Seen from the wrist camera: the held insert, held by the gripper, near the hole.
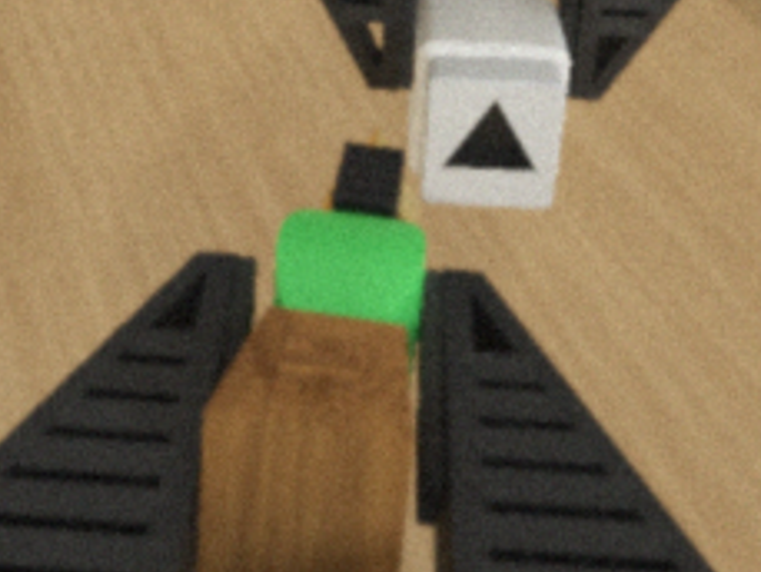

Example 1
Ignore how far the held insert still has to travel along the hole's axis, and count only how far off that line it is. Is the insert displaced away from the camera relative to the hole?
No
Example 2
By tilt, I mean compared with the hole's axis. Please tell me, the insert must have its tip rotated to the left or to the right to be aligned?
To the left.
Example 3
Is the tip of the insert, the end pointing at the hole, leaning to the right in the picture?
Yes
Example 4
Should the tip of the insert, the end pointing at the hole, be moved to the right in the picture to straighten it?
No
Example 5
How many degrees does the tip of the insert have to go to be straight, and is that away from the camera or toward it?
5°, toward the camera
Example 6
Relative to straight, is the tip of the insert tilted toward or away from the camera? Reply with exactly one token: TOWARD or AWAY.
AWAY
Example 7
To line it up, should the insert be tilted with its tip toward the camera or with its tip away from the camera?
Tilt it 5° with its tip toward the camera.
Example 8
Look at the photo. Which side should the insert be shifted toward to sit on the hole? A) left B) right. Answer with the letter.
B
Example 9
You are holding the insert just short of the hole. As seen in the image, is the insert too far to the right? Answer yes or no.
No
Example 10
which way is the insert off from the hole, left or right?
left
